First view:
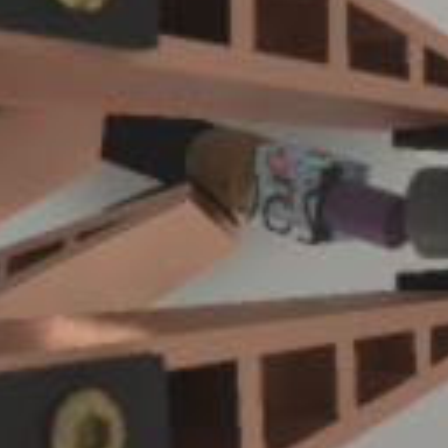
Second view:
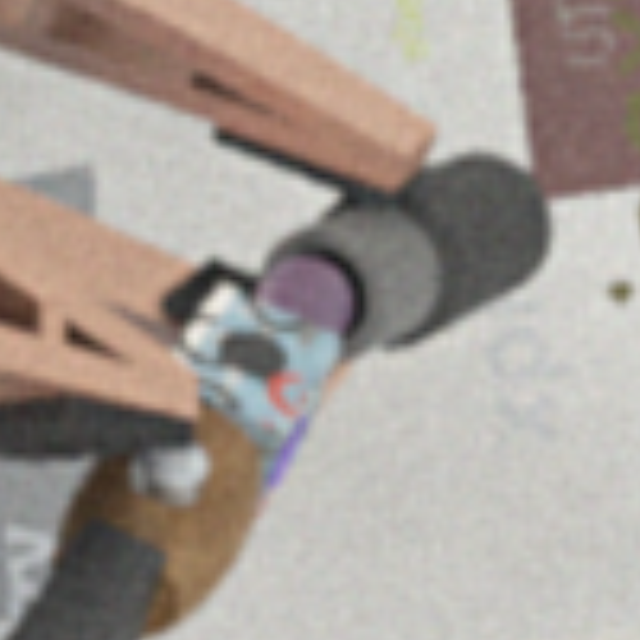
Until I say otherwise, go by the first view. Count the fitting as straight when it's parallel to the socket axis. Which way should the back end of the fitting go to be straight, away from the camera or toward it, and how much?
Toward the camera, 10 degrees.

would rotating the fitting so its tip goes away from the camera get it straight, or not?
yes

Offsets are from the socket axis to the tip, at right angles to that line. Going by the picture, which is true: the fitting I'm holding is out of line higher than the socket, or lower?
lower

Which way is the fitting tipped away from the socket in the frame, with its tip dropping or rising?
dropping

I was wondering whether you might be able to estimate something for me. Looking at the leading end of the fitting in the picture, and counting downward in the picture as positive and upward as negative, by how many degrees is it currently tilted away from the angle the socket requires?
+17°
